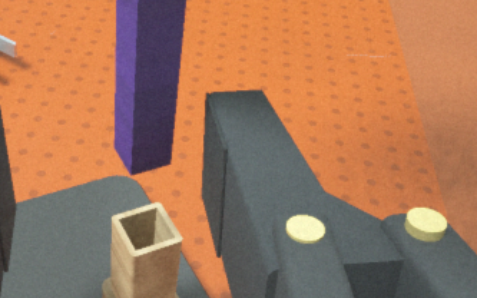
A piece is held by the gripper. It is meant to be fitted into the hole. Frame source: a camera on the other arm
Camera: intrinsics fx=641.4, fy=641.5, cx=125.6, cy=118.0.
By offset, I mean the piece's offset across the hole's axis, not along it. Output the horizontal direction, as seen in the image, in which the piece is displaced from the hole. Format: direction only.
left
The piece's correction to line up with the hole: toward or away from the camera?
Away
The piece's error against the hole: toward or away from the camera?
Toward
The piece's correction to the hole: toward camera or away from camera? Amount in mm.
Away from camera, 2.3 mm.
